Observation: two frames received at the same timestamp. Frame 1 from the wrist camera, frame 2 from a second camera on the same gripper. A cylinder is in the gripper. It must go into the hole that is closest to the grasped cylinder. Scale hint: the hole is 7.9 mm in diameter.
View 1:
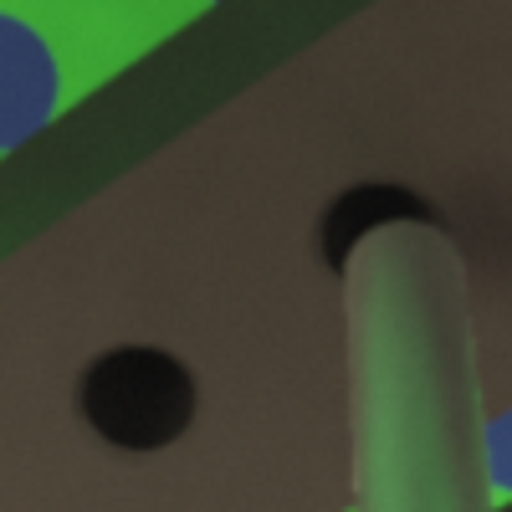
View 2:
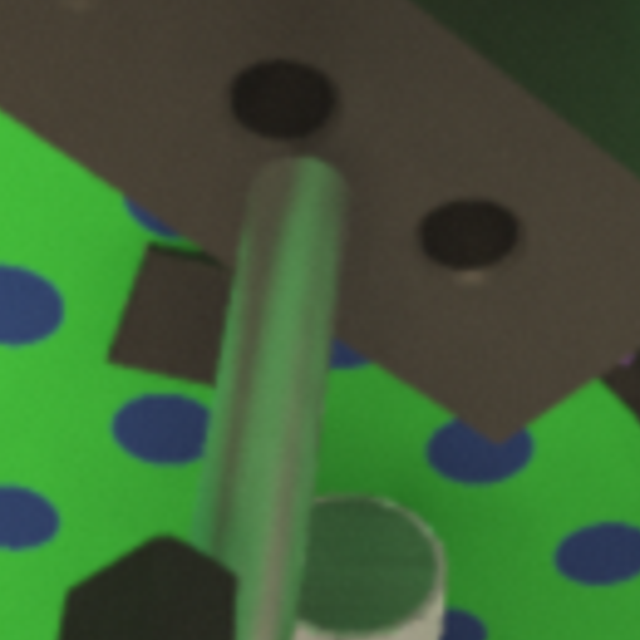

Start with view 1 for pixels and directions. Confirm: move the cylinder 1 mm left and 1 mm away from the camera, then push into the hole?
No. Tilt the cylinder's back end 6 degrees towards the camera, pivoting on its tip. Then make that move, and guide it straight in.
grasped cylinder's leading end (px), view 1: (404, 273)
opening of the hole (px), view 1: (380, 242)
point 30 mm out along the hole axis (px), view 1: (388, 437)
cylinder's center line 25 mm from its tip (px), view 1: (423, 488)
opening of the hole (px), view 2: (282, 107)
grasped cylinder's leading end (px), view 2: (300, 193)
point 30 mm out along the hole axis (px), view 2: (275, 396)
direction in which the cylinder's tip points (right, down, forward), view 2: [0.12, -0.61, 0.78]
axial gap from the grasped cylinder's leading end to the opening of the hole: 9 mm
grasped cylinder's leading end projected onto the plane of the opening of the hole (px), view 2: (301, 117)
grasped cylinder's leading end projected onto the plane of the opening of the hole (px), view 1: (401, 225)
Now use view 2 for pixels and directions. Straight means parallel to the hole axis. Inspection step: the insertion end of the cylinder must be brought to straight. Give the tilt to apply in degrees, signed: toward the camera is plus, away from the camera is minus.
-2°
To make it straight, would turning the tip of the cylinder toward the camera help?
No
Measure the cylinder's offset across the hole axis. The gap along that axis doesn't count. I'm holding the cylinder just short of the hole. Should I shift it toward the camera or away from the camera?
I should shift it toward the camera.
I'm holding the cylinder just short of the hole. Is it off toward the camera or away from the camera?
It's off away from the camera.
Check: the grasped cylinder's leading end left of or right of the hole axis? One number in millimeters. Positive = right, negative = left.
+2
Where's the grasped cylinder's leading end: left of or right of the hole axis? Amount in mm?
right, 2 mm
